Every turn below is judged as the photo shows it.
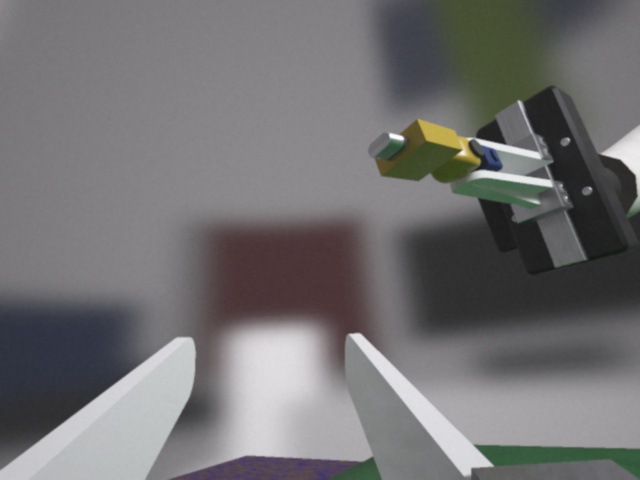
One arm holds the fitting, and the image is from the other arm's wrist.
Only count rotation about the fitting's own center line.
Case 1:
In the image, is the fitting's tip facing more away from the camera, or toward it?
Toward
